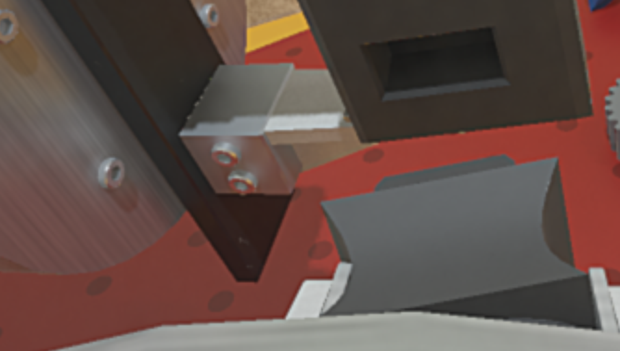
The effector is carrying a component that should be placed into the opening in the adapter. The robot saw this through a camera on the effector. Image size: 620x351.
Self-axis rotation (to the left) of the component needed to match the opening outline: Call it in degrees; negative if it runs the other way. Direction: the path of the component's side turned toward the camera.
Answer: 2

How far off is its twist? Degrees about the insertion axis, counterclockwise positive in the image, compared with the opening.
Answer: -2

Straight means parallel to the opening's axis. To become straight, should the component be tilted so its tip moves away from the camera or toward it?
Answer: It should be tilted so its tip moves toward the camera.

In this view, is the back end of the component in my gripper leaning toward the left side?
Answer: No

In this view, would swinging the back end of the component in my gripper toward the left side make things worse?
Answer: No

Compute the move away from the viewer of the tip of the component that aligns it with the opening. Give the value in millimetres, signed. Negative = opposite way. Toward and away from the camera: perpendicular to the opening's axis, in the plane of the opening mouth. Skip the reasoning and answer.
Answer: -5.7

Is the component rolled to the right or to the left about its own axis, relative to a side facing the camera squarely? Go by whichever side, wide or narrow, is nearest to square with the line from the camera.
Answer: left

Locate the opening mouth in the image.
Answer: (436, 65)

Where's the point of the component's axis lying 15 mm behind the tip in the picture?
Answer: (458, 283)

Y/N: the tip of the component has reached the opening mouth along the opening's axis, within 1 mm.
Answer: no

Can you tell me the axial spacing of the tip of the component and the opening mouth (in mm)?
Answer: 17.4 mm

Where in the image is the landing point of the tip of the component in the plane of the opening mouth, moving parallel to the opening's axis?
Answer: (456, 93)

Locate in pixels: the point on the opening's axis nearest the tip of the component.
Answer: (427, 161)
